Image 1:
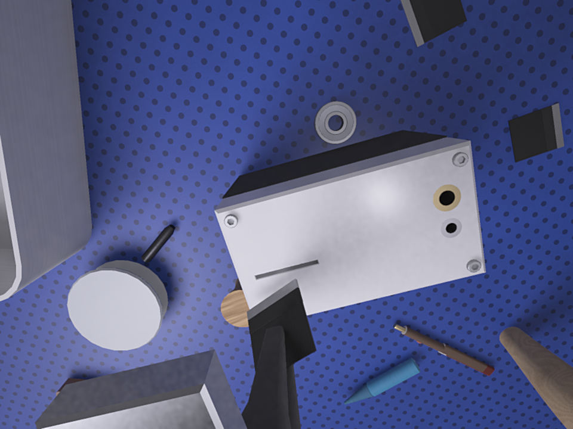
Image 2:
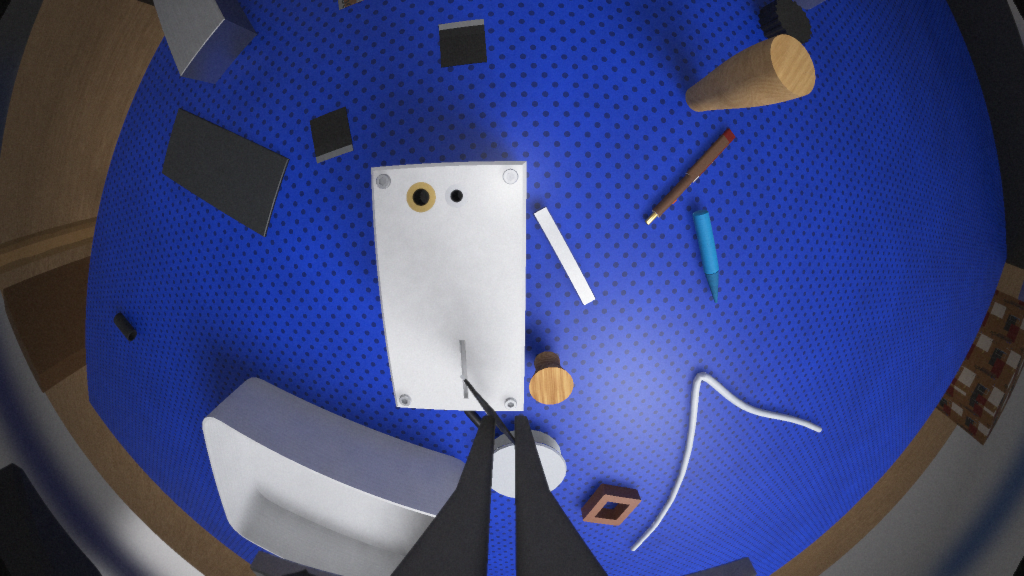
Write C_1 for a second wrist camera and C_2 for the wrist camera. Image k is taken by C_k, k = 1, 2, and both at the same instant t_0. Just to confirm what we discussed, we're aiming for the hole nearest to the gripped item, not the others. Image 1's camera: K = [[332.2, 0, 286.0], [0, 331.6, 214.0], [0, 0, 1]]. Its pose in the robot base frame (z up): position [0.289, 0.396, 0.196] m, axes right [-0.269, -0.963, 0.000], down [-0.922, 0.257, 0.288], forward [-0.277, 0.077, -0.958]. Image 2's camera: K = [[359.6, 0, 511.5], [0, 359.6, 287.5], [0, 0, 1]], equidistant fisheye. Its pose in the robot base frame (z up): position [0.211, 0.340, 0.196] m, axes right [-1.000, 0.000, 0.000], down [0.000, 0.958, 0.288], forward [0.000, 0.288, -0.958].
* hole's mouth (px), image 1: (286, 269)
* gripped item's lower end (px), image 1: (271, 296)
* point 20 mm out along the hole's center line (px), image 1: (286, 294)
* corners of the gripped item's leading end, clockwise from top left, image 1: (246, 311), (295, 278), (297, 279), (248, 312)
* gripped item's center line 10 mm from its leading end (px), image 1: (275, 318)
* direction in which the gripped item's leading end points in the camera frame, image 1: [-0.20, -0.66, 0.72]
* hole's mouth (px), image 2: (464, 370)
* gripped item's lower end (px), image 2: (477, 398)
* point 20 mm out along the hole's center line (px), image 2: (457, 398)
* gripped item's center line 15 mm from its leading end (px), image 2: (493, 416)
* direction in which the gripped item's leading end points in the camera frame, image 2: [-0.47, -0.18, 0.87]
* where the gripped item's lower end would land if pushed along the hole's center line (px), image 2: (478, 387)
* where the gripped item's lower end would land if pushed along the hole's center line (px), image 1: (271, 286)
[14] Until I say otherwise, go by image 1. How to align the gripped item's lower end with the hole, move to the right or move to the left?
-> right
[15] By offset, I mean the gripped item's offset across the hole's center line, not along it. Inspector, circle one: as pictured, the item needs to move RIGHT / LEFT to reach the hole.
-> Right
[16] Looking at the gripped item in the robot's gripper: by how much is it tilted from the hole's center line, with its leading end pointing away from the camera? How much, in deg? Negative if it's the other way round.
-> -25.3
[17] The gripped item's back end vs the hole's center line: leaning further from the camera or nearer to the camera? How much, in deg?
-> further, 25.3°
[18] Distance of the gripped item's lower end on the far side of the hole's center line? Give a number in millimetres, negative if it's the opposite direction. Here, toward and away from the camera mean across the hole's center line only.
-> 7.9
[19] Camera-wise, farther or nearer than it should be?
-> Farther
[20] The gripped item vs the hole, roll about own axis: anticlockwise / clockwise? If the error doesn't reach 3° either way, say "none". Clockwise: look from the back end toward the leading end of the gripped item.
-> anticlockwise
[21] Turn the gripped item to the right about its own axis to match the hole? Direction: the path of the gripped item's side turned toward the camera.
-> yes
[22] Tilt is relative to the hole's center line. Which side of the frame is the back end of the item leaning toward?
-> Right
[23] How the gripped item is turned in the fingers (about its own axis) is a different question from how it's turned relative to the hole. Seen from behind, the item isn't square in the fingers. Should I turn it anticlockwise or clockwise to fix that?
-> clockwise
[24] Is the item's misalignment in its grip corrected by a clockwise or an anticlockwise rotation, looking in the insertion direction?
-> Clockwise
